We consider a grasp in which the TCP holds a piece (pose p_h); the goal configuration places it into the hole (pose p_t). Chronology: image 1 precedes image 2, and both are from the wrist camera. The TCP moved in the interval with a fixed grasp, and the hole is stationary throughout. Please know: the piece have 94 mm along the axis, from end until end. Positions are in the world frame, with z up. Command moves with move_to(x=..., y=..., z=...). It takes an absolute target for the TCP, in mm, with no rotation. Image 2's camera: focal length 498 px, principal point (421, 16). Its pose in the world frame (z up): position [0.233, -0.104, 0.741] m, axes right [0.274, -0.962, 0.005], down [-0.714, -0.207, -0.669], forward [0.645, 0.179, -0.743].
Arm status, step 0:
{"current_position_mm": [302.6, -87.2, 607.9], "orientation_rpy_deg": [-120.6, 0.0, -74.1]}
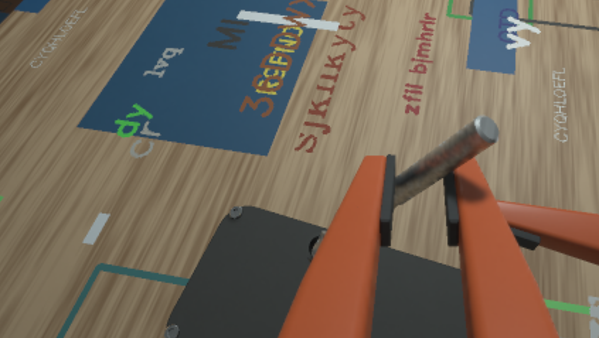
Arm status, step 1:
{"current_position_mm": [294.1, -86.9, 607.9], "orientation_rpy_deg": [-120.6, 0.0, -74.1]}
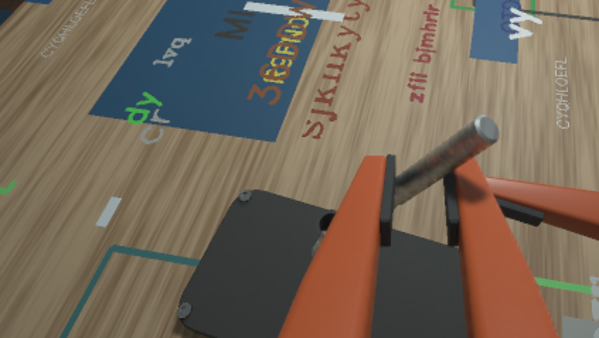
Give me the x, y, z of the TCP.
[294.1, -86.9, 607.9]
